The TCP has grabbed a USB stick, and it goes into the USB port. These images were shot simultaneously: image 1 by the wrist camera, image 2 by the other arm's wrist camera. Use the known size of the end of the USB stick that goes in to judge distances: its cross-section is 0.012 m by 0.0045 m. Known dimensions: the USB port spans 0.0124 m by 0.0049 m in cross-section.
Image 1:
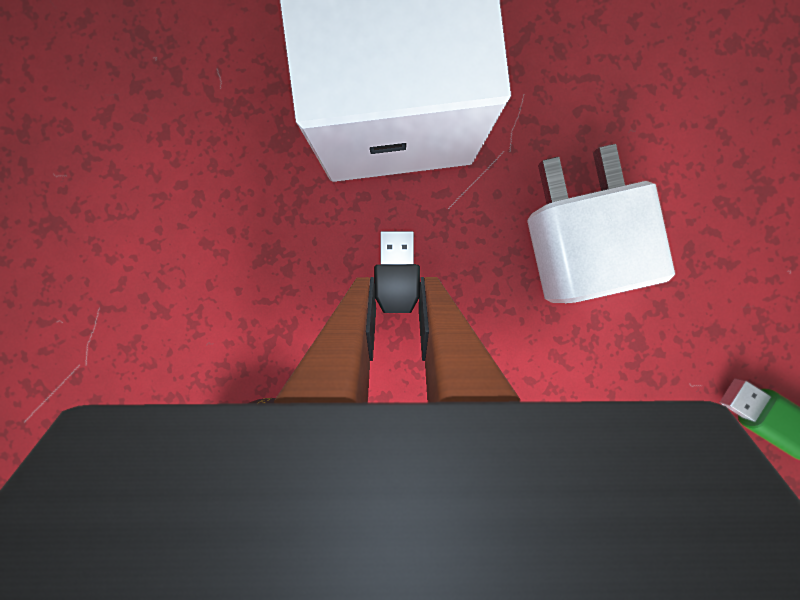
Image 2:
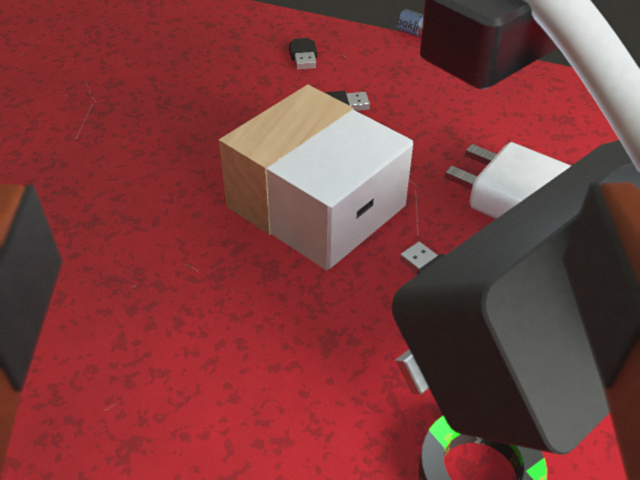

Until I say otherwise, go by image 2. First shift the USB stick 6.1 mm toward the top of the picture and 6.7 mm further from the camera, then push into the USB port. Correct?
No. That move goes the wrong way. Swing the USB stick's tail end 5.7° toward the top of the picture and 4.2° further from the camera, pivoting on its leading end. Shift the USB stick 6.1 mm toward the top of the picture and 6.7 mm nearer to the camera. Then slide it straight in.
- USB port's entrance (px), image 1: (388,148)
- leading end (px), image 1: (397,232)
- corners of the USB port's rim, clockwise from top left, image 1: (369,147), (406,142), (406,149), (370,154)
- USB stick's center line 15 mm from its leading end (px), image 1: (397,273)
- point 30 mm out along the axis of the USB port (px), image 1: (399,237)
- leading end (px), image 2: (409,250)
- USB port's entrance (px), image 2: (365,208)
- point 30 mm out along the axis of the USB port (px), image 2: (418,240)
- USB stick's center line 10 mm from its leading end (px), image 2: (425,263)
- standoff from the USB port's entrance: 26.4 mm
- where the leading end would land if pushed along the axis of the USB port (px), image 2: (363,223)
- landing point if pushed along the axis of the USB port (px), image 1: (387,161)
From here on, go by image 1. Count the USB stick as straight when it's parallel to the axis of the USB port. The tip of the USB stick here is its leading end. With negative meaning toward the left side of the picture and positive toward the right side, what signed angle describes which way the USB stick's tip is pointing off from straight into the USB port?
+7.0°
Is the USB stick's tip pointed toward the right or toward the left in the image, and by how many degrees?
Toward the right, 7.0°
